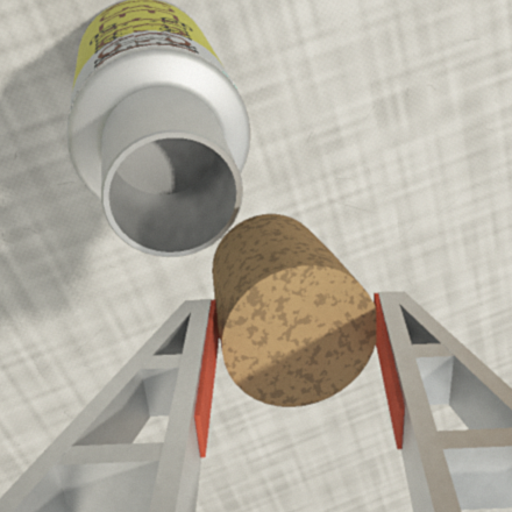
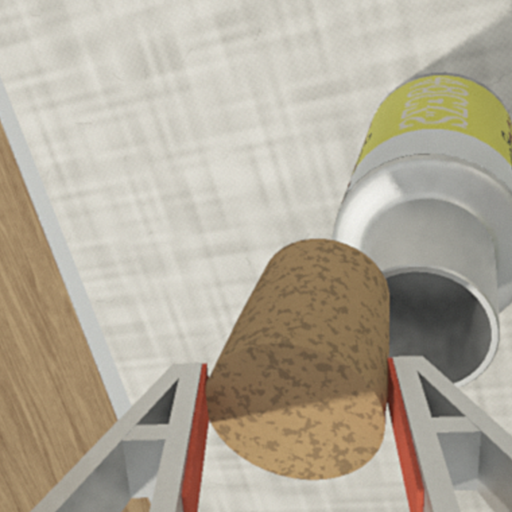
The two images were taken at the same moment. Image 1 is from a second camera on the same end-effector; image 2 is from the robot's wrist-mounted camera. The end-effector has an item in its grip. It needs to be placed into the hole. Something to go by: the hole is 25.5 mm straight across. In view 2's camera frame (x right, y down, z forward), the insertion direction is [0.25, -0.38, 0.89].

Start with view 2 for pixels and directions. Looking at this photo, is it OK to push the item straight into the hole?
No. Swing the item's back end 6° closer to the camera, pivoting on its leading end. Shift the item 0.018 m right and 0.010 m farther from the camera. Then push it straight in.

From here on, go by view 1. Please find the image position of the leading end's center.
(267, 265)

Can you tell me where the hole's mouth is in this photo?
(174, 197)

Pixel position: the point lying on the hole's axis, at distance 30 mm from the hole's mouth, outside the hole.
(190, 274)

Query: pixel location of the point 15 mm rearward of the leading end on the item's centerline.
(283, 299)

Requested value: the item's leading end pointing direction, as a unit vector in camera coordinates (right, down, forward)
[-0.23, -0.35, 0.91]

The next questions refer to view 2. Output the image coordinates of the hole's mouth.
(420, 331)

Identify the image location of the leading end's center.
(324, 292)

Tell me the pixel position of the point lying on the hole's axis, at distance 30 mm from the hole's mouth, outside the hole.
(410, 439)

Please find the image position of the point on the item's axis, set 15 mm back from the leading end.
(309, 349)

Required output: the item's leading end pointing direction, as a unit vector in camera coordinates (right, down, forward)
[0.23, -0.48, 0.84]

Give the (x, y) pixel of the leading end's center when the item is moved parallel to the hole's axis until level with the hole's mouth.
(333, 264)

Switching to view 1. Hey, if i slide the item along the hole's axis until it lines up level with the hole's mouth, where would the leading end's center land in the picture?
(257, 241)
